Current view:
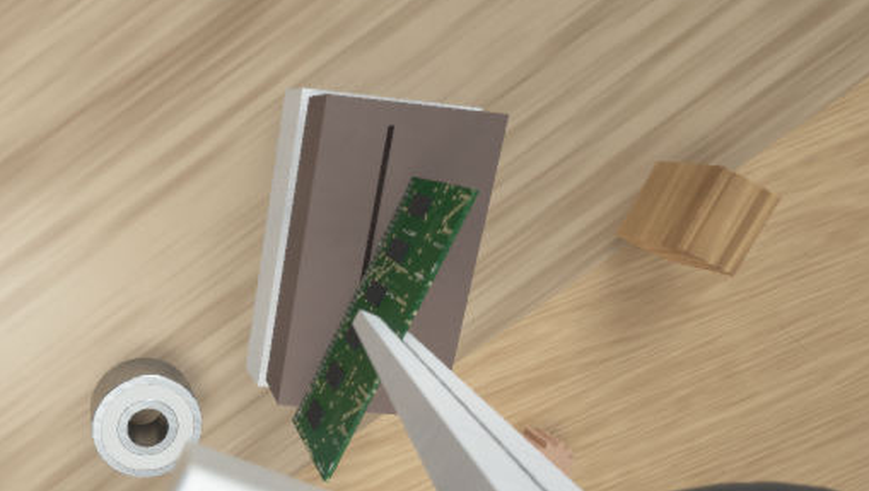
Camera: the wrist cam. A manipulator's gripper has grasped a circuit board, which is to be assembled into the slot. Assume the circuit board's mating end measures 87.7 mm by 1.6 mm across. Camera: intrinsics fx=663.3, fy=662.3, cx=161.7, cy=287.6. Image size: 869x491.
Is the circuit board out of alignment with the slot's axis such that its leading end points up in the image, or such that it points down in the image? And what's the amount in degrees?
0.0°

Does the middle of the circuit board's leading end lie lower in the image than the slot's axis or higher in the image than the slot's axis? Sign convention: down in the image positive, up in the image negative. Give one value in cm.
1.23

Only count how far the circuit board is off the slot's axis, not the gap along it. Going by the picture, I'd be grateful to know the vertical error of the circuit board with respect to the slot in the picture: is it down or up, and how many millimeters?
Down, 12.3 mm

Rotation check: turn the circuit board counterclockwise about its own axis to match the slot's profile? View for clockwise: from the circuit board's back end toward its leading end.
yes

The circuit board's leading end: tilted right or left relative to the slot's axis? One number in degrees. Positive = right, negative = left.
0.0

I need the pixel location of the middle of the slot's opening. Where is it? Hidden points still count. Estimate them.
(366, 261)

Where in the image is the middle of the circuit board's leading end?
(351, 304)

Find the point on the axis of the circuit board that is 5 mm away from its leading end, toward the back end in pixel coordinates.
(356, 308)

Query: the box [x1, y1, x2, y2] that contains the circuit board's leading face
[294, 182, 413, 416]

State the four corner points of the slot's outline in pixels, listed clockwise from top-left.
(387, 130), (393, 131), (347, 380), (342, 379)

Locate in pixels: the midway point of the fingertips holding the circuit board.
(375, 322)

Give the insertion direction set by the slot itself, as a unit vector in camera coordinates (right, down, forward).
[-0.04, -0.24, 0.97]

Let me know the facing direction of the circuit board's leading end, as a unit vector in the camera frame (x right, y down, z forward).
[-0.04, -0.24, 0.97]

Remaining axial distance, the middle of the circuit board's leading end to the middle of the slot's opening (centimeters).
0.93 cm

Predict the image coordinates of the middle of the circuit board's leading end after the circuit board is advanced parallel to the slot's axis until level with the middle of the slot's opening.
(342, 297)

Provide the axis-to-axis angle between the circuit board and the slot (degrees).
0.0
